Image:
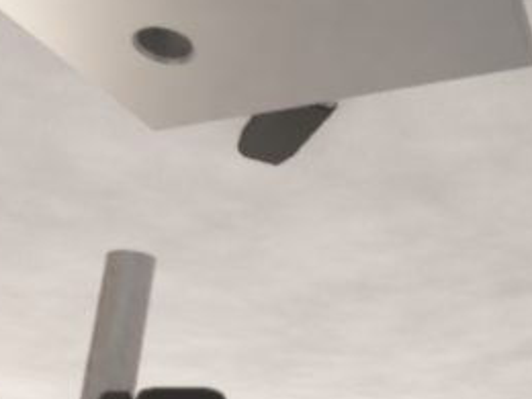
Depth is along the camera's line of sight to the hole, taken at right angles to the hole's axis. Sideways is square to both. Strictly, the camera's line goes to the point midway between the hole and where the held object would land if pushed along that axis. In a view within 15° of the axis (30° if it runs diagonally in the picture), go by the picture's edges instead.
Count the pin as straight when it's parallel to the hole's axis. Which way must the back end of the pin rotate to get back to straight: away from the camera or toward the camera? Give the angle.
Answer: Toward the camera, 6°

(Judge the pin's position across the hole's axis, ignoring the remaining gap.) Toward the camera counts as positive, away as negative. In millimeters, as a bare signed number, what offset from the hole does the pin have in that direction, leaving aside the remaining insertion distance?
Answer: -5.2
